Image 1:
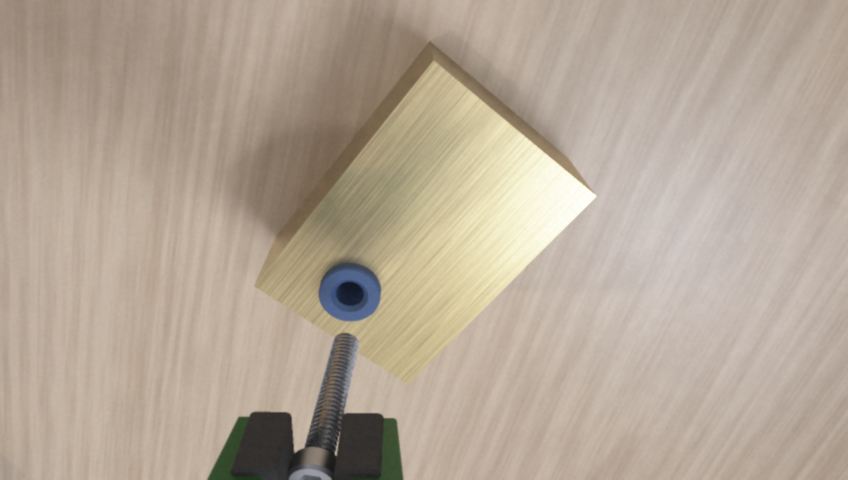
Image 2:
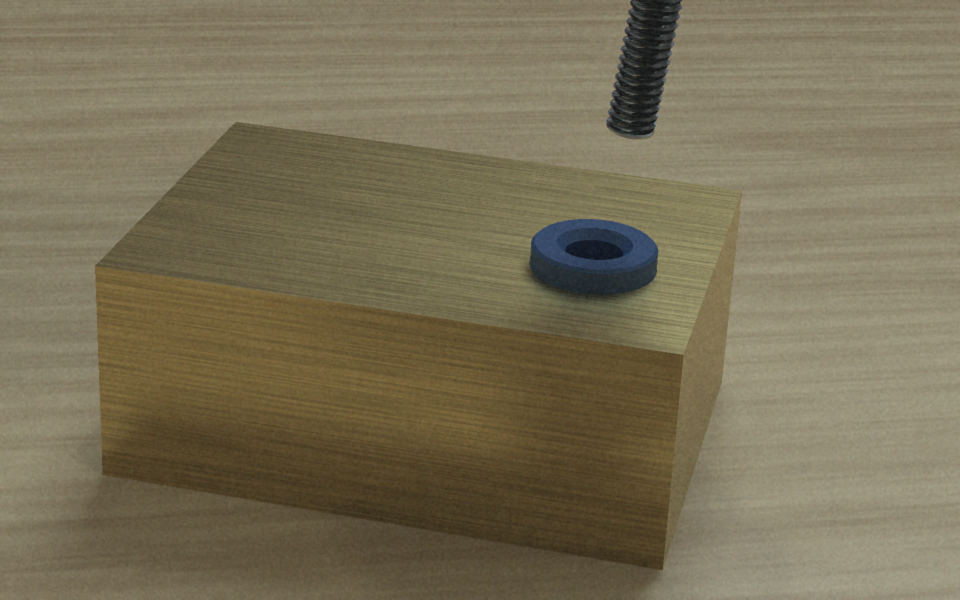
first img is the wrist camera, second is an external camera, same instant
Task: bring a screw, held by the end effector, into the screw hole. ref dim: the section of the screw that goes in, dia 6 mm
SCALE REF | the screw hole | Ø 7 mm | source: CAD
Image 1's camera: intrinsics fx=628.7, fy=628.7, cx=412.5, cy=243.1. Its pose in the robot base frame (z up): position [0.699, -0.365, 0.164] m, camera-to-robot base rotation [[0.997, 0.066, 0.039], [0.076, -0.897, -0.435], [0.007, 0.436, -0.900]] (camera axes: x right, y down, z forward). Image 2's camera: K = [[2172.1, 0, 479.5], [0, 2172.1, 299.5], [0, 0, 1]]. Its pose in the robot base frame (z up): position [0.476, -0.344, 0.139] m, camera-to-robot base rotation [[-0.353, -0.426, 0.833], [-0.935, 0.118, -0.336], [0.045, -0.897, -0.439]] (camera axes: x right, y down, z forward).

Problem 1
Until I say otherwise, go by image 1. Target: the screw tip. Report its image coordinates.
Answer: [346, 341]
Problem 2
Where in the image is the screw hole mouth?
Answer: [349, 296]
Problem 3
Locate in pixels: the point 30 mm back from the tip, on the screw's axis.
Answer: [320, 446]
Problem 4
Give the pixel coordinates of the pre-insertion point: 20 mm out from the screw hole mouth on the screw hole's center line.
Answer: [341, 343]
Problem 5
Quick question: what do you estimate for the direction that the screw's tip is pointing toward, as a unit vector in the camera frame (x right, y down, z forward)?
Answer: [0.07, -0.52, 0.85]
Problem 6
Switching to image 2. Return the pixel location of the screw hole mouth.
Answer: [594, 243]
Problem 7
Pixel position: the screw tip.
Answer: [629, 129]
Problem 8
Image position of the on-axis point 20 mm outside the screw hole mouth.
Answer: [606, 86]
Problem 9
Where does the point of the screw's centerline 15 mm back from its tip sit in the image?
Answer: [654, 10]
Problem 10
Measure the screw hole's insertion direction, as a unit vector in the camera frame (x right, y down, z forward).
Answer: [-0.04, 0.90, 0.44]
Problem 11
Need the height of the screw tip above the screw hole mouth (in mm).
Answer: 14.0 mm
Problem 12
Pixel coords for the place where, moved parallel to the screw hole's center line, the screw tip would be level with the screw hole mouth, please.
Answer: [621, 238]
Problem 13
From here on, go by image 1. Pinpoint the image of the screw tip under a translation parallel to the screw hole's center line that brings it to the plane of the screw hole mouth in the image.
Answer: [351, 309]
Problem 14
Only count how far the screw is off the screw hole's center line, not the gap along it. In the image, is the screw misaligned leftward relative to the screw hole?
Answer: No
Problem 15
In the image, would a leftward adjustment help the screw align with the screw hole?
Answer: Yes
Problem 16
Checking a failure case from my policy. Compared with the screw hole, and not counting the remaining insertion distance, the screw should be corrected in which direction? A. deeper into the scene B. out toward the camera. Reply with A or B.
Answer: B
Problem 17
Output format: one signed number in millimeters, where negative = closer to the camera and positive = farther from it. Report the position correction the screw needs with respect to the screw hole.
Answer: -3.6
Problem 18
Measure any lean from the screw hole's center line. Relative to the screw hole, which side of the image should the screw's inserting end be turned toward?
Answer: Left
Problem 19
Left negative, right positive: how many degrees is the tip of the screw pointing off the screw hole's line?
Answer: 3°
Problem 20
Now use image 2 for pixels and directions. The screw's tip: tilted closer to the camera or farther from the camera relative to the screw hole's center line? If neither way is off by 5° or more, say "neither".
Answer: neither
